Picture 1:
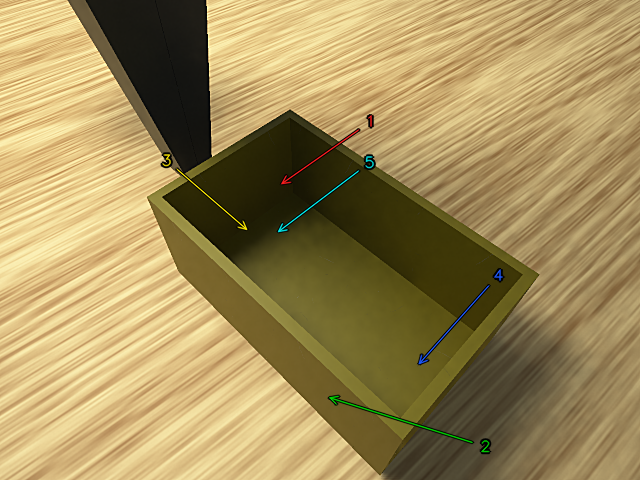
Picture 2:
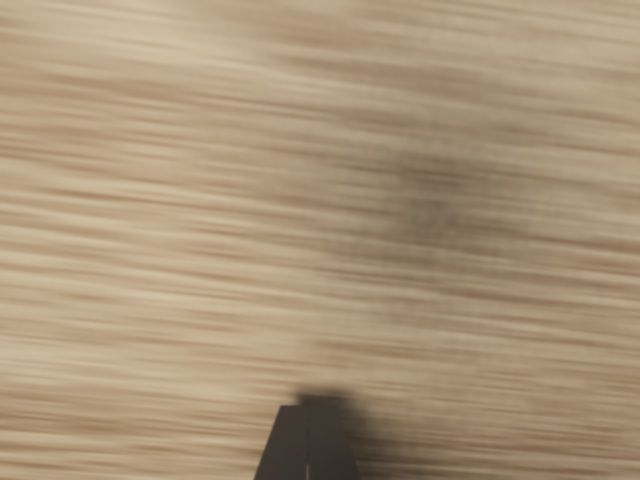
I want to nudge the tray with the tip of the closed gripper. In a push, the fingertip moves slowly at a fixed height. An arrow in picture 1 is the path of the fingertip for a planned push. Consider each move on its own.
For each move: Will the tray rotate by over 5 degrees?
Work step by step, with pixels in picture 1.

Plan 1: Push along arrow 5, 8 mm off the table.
Center of mass: [329, 279]
Path: [358, 170] to [278, 231]
Looking along the push, its line passes 41 mm right of the center of mass.
Pushing on the right turns it counterclockwise.
Answer: Yes

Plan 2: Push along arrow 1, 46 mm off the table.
Center of mass: [329, 279]
Path: [358, 129] to [282, 183]
Looking along the push, its line passes 35 mm right of the center of mass.
Pushing on the right turns it counterclockwise.
Answer: Yes
